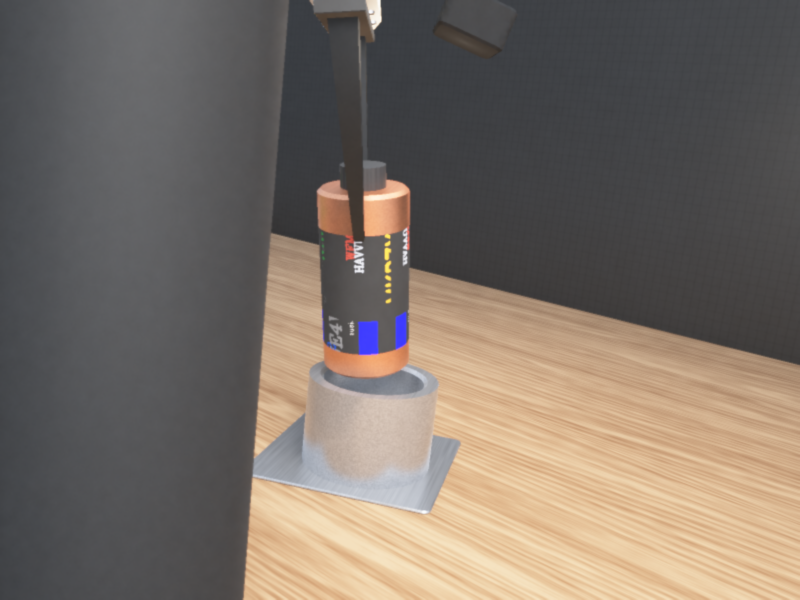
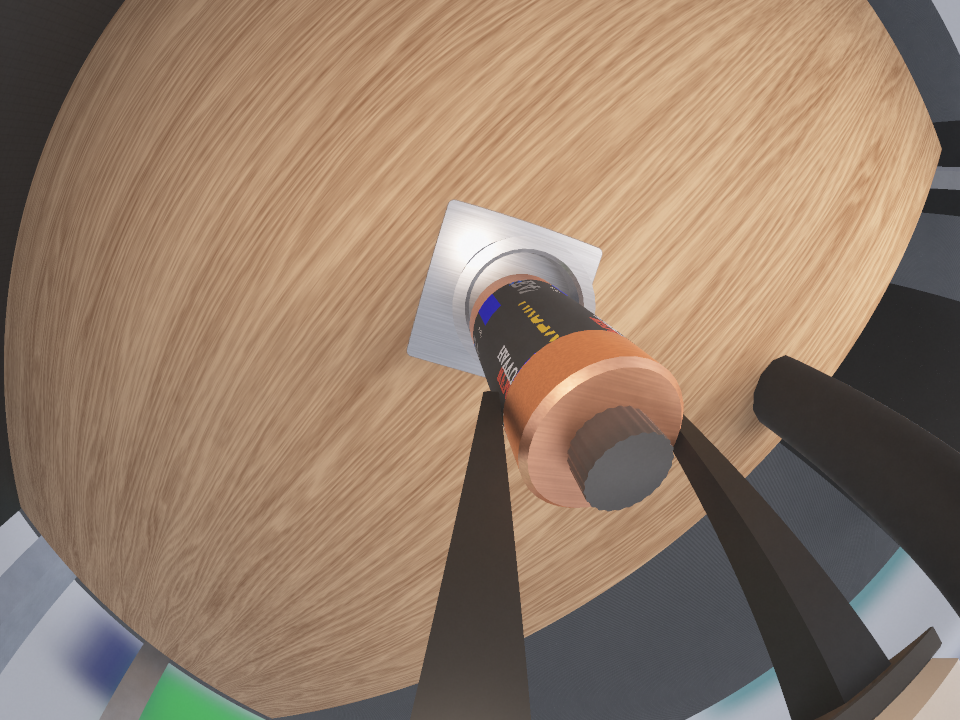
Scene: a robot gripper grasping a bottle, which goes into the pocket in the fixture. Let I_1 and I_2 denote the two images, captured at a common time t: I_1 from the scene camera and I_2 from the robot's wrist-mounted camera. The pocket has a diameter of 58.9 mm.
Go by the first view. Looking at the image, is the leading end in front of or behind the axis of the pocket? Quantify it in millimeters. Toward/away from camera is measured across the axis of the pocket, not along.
behind, 4.3 mm
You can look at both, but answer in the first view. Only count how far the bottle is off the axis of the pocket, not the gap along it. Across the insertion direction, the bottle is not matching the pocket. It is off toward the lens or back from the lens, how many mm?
Back from the lens, 4.3 mm.
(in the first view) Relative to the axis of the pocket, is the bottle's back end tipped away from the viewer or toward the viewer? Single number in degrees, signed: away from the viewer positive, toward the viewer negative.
-8
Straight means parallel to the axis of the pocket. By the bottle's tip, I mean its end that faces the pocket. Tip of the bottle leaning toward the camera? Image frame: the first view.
No
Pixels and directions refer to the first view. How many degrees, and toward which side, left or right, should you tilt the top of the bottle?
6 degrees, right
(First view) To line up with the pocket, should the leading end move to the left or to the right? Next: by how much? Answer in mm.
right, 5.3 mm
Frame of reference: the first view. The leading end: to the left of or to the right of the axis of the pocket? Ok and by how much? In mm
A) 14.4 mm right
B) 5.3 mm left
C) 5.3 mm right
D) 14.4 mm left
B
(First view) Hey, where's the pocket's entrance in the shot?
(374, 376)
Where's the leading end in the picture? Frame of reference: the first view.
(366, 361)
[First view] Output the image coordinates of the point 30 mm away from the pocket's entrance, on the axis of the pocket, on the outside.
(379, 326)
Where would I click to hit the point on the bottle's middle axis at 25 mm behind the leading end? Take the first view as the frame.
(365, 322)
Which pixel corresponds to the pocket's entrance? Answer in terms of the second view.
(525, 309)
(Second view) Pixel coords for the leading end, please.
(518, 321)
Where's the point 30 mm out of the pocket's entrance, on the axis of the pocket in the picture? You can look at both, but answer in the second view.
(534, 320)
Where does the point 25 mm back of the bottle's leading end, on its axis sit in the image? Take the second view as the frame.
(531, 339)
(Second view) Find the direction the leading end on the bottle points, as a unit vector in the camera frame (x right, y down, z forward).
[-0.15, -0.40, 0.90]
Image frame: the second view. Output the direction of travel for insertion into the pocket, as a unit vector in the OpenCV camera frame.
[-0.02, -0.30, 0.95]
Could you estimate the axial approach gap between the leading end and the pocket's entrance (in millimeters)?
7.2 mm
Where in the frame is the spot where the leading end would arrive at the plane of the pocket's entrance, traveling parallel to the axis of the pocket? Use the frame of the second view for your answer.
(516, 319)
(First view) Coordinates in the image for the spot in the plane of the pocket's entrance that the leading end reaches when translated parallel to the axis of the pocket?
(365, 373)
